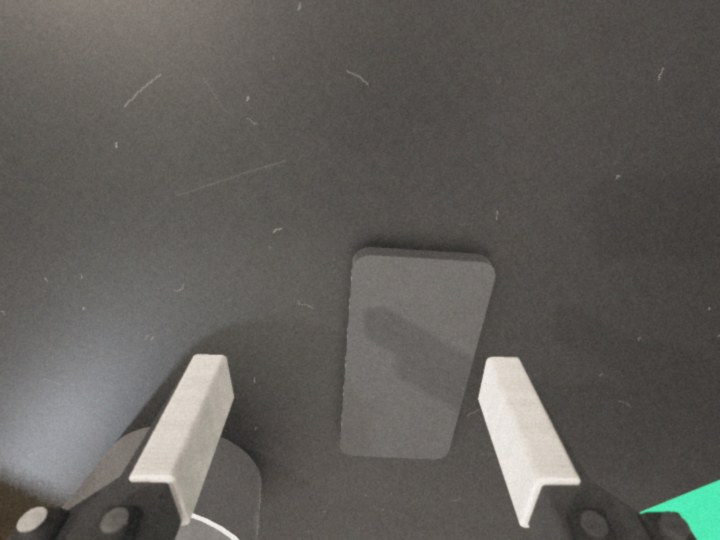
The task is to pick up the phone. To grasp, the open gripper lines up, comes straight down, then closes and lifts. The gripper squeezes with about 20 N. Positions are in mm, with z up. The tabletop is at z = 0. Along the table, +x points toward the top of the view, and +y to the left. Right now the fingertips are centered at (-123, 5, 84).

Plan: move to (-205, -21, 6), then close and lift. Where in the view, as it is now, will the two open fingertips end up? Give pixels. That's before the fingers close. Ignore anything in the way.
(339, 385) and (471, 386)

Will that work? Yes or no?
Yes

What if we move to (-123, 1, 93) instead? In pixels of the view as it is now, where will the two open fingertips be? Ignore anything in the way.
(238, 399) and (505, 401)

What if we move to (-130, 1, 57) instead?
(265, 336) and (470, 338)

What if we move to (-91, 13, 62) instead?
(211, 247) and (454, 250)

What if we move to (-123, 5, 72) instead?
(241, 350) and (472, 352)

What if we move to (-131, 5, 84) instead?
(236, 397) and (479, 398)

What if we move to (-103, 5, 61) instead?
(243, 280) and (474, 282)
